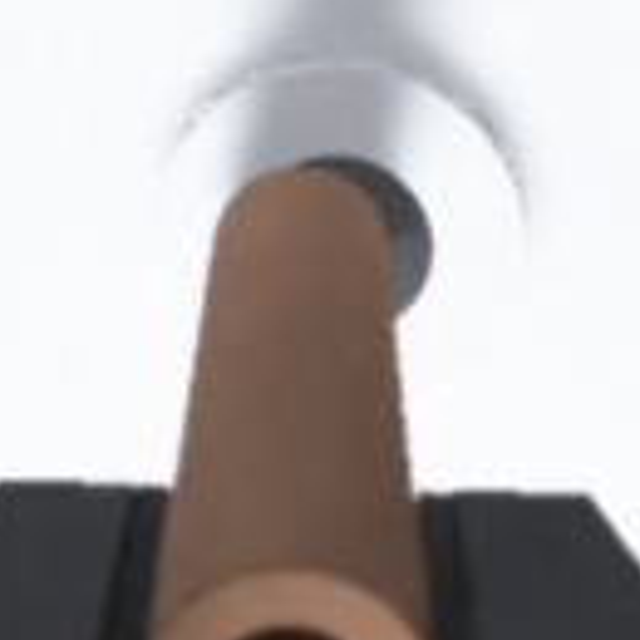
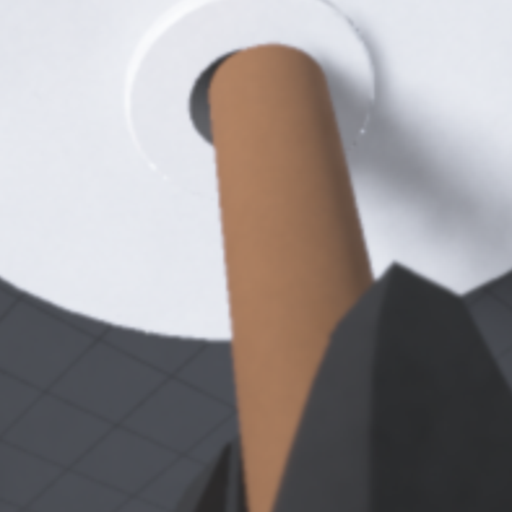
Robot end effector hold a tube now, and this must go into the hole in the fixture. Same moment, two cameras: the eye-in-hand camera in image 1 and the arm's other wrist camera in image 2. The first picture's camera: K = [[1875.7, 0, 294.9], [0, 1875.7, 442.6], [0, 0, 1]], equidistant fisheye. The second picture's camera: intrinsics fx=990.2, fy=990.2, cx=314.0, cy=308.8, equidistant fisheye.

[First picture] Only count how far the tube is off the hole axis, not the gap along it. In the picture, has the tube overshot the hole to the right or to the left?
It has overshot to the left.

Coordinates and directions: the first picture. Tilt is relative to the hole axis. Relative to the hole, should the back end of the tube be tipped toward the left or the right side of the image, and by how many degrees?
Toward the left side, 5 degrees

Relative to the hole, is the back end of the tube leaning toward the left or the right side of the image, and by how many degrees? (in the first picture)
Toward the right side, 5 degrees
